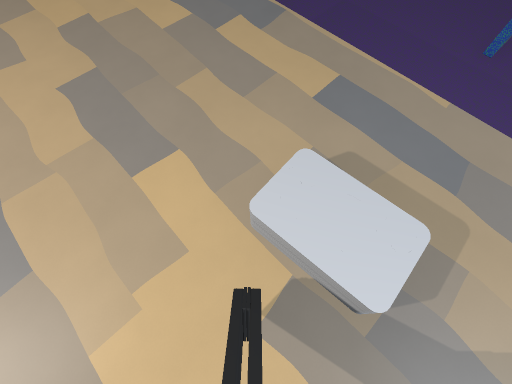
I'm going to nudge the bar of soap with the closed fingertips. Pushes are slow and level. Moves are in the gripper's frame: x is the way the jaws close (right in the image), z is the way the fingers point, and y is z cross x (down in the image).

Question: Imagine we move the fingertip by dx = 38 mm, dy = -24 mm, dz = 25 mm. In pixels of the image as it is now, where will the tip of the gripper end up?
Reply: (314, 239)

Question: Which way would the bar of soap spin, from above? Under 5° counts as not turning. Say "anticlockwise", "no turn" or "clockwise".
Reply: no turn
